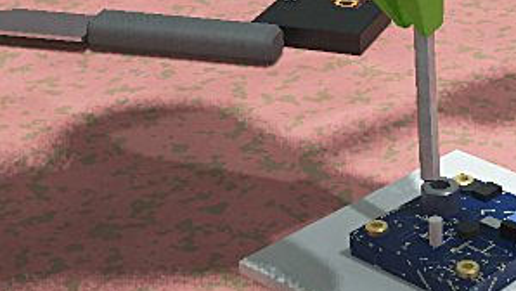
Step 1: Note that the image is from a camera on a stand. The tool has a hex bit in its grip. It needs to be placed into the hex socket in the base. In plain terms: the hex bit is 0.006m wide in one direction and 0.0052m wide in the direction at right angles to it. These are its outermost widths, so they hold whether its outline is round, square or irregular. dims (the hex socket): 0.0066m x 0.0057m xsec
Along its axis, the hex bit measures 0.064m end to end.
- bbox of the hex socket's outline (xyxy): [429, 180, 450, 189]

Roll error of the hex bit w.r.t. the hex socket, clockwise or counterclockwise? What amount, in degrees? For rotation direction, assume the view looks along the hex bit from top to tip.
Unclear from this view: somewhere between 30 degrees clockwise and 10 degrees counterclockwise. A closer look or another angle would help.

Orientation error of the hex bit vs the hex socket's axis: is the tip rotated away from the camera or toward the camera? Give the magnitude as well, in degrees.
18 degrees toward

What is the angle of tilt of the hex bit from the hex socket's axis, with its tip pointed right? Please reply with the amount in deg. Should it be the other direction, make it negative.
+1

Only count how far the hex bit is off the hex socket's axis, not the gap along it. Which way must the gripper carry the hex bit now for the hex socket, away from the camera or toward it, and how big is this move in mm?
Away from the camera, 2 mm.

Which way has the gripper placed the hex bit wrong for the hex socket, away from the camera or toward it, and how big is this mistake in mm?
Toward the camera, 2 mm.
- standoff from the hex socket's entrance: 3 mm
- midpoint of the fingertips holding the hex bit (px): (421, 26)
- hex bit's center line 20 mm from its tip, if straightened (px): (428, 118)
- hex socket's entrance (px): (440, 184)
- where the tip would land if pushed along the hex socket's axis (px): (430, 189)
